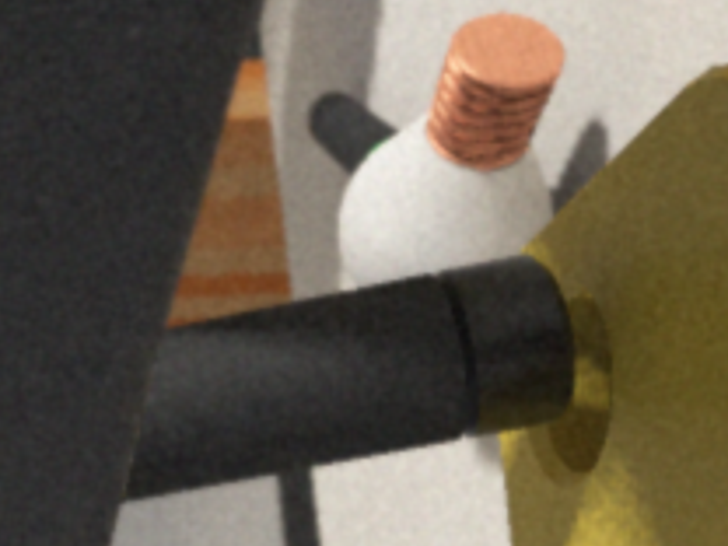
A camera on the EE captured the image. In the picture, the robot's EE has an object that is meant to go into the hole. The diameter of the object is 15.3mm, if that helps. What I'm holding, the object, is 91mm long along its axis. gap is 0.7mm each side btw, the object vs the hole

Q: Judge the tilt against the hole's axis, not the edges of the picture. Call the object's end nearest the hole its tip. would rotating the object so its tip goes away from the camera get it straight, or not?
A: yes

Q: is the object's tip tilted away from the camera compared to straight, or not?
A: no

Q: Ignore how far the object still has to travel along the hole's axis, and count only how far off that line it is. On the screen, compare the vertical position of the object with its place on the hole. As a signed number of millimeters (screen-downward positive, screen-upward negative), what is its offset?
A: -4.4 mm

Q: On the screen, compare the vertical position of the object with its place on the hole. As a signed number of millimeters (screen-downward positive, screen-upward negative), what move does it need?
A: +4.4 mm

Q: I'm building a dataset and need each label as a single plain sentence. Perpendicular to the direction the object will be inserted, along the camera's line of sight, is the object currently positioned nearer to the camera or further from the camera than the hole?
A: It is positioned nearer to the camera.

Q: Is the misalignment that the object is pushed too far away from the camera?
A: No

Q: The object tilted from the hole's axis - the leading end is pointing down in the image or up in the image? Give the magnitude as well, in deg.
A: 9 degrees up

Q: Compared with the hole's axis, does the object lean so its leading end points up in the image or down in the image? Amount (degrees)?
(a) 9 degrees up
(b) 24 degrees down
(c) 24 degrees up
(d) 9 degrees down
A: a

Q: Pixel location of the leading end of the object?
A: (547, 336)

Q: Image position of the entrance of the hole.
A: (563, 385)

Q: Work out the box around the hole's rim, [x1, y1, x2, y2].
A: [528, 295, 605, 473]

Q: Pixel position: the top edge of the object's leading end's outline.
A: (535, 262)

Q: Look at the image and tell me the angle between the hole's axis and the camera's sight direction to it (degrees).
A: 67

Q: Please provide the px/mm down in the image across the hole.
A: 10.8

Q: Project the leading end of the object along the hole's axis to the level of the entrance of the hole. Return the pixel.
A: (589, 334)

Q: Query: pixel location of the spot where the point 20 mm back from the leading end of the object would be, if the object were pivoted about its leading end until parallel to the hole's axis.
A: (319, 346)
